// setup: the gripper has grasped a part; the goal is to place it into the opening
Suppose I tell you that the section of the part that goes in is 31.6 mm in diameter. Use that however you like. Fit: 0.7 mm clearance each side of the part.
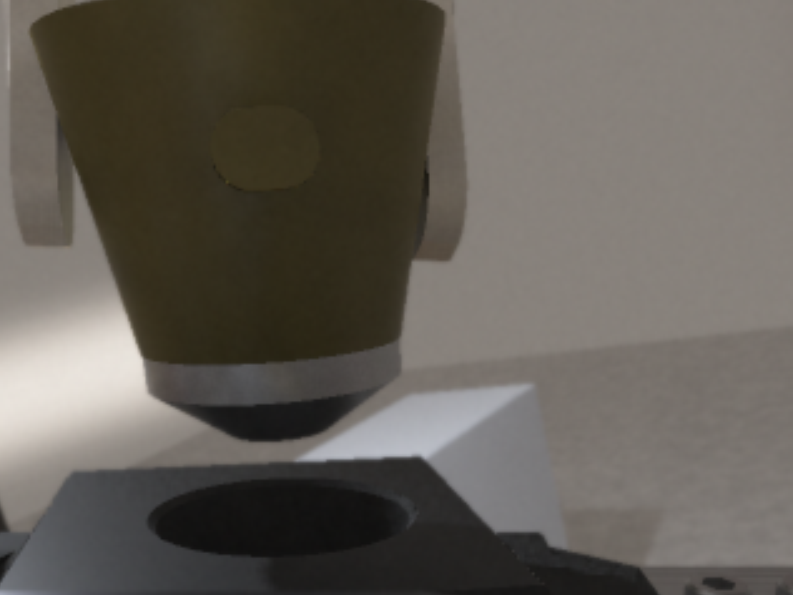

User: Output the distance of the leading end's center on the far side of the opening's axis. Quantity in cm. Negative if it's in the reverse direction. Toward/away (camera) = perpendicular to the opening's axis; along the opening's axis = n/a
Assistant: 0.06
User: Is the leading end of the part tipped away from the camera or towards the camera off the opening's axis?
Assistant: away
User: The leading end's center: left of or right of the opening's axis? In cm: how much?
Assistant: 0.01 cm left
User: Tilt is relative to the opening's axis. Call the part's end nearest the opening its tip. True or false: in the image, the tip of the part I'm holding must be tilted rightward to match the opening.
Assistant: False
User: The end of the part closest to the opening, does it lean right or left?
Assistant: It leans right.
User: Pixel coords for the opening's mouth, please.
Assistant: (284, 511)
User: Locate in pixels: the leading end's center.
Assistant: (280, 429)
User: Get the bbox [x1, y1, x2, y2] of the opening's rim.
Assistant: [155, 479, 409, 554]
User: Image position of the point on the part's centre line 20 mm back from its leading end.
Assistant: (265, 266)
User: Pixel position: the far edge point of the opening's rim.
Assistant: (282, 479)
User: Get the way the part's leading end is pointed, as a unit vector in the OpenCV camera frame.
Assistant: [0.06, 0.94, 0.34]
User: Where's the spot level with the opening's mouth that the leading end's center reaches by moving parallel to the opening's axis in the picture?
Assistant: (283, 510)
